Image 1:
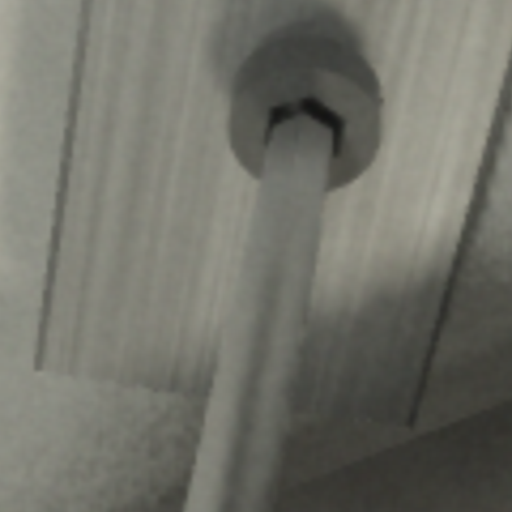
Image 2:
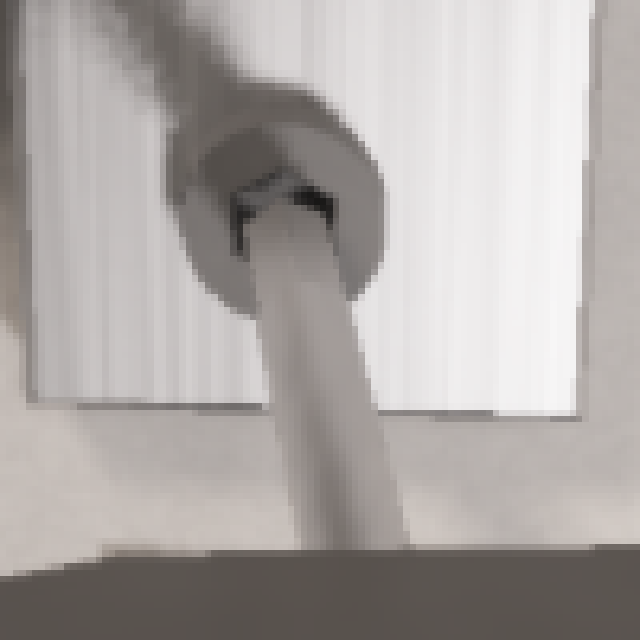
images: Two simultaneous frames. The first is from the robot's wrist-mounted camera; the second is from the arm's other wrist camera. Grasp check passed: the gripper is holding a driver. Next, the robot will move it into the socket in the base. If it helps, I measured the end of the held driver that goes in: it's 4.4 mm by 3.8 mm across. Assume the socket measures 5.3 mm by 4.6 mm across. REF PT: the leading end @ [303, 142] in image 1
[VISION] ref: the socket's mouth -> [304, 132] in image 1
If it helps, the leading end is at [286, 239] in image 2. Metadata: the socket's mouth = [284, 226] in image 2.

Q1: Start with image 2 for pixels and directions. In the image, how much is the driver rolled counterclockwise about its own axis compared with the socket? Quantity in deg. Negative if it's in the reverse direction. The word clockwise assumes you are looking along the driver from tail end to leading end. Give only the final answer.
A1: 9
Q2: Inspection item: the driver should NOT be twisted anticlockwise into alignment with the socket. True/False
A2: True
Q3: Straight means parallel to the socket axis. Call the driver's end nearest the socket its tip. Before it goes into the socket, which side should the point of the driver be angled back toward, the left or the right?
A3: It should be angled back toward the right.
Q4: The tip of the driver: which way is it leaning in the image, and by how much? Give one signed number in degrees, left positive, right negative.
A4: 5°
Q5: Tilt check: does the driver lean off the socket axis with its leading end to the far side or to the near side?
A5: Near side
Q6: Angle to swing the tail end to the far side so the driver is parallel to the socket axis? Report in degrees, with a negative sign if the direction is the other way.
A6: -5
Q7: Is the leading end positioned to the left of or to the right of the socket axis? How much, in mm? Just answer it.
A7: 0 mm
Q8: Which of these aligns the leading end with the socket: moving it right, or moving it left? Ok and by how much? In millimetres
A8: 0 mm
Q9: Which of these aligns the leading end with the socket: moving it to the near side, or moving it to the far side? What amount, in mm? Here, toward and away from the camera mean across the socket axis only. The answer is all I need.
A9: 0 mm
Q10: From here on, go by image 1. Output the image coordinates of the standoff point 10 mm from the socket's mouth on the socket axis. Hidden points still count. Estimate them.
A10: [299, 229]
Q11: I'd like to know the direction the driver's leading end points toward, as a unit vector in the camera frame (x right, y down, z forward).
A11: [0.10, -0.61, 0.78]
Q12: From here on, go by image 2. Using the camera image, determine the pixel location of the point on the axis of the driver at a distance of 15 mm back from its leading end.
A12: [316, 376]
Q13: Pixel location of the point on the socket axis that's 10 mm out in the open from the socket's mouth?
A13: [283, 293]
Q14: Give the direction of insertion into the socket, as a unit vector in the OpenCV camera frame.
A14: [-0.14, -0.49, 0.86]
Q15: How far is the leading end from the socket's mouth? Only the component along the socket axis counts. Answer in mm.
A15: 1 mm
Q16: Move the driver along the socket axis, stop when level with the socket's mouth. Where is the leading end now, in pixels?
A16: [286, 231]
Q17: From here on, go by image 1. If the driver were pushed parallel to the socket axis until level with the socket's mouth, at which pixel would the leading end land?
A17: [303, 129]
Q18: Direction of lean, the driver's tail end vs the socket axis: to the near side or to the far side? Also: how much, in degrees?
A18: 6° to the near side
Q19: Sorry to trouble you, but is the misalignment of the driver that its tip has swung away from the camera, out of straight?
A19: Yes
